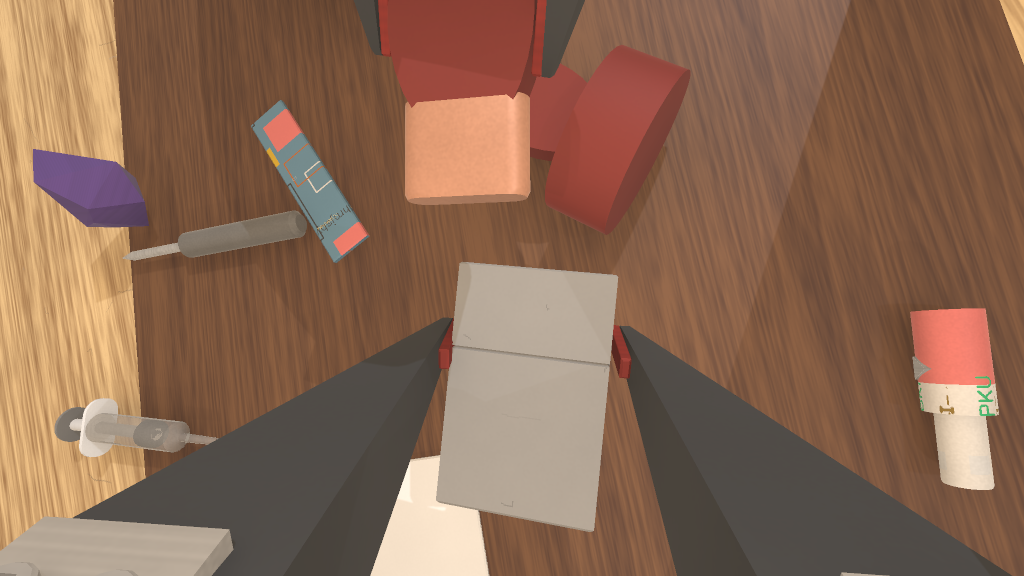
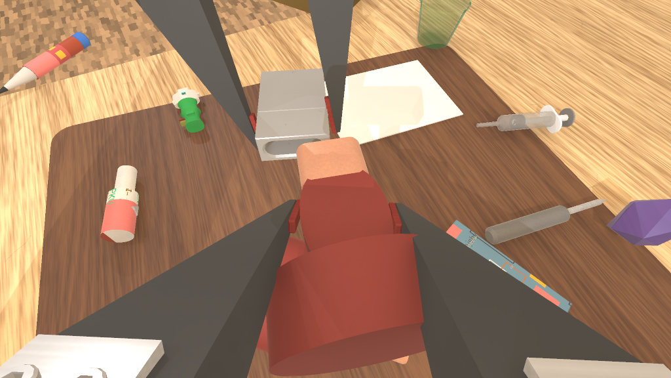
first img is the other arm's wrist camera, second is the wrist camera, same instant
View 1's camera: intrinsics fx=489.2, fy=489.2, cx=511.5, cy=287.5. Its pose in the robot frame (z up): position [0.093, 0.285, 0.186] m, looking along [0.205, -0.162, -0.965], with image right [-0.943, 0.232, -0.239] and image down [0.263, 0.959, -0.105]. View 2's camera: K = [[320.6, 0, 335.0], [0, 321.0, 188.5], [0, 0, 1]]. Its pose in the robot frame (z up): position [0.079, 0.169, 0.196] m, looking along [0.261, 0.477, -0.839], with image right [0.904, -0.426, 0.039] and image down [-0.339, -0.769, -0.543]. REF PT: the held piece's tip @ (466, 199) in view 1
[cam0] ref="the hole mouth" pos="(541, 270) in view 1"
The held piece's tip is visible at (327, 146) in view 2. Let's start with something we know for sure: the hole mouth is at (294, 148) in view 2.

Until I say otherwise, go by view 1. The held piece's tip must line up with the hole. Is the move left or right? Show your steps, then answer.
Tip at (466, 199), hole at (541, 270)
Gap along the axis ≈ 12.7 mm
Pushed straight in, it lands at (460, 260)
Its miss has a component of 81.4 px left
Scale that way ≈ 4.6 px/mm
Offset = 81.4 / 4.6 = 17.7 mm
Final answer: right
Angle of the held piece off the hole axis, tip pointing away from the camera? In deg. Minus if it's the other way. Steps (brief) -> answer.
Tip at (466, 199)
30 mm back along its center line: (466, 57)
If it were straight, that would be at (481, 57)
The difference has a component of 1.0 px away from the camera
At about 2.31 px/mm, that's 1.0 / 2.31 = 0.4 mm
Its tail end leans asin(0.4 / 30) = 1° that way, so its tip points toward the camera
Final answer: -1
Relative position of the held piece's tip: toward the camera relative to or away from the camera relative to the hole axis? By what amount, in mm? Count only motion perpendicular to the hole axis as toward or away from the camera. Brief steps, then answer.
View 1: tip at (466, 199), hole at (541, 270)
View 2: tip at (327, 146), hole at (294, 148)
Let g be the gap along the axis, d the offset away from view 1's camera, and s the offset to the right in view 1
s ≈ -17.7 mm
In view 1 it looks 13.2 mm out along the axis: 1.0 g - 0.05 d = 13.2
In view 2 it looks -0.8 mm out along the axis: 0.72 g + 0.66 d + 0.23 s = -0.8
Solving: g = 12.8 mm, d = -9.0 mm
Final answer: toward, 9.0 mm
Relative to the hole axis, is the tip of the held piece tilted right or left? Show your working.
Tip at (466, 199)
30 mm back along its center line: (466, 57)
If it were straight, that would be at (481, 57)
The difference has a component of 14.4 px left
At about 4.78 px/mm, that's 14.4 / 4.78 = 3.0 mm
Its tail end leans asin(3.0 / 30) = 6° that way, so its tip points right
Final answer: right
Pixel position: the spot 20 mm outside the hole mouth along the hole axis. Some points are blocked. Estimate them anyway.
(550, 183)
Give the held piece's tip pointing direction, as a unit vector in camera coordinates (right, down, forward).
[0.00, 1.00, -0.03]
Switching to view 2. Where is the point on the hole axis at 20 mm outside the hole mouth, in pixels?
(294, 181)
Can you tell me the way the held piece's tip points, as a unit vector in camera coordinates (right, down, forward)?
[-0.18, -0.78, 0.59]
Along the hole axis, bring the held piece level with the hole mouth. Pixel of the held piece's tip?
(325, 126)
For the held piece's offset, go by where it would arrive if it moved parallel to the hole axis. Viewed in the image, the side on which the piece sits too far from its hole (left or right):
Right
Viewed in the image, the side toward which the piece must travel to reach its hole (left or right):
Left
